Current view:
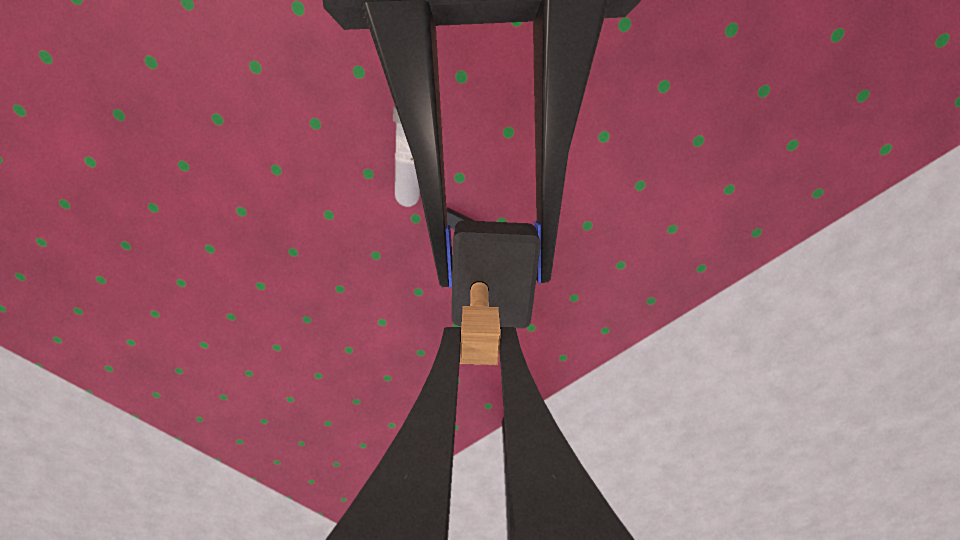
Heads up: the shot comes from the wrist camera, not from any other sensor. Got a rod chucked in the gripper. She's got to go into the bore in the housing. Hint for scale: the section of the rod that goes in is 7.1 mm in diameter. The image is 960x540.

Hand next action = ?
It's lined up and straight, so slide it straight in.
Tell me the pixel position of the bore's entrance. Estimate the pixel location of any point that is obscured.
x=479, y=289
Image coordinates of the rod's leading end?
x=479, y=290
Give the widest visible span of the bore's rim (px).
19 px
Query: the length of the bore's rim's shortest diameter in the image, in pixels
16 px
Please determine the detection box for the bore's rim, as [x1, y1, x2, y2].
[470, 281, 488, 297]
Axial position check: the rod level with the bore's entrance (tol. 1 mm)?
yes
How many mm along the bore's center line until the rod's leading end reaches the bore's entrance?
0.6 mm
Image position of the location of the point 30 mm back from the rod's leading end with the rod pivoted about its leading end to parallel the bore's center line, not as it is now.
x=479, y=333
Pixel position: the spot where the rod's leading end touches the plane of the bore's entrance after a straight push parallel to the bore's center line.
x=479, y=289
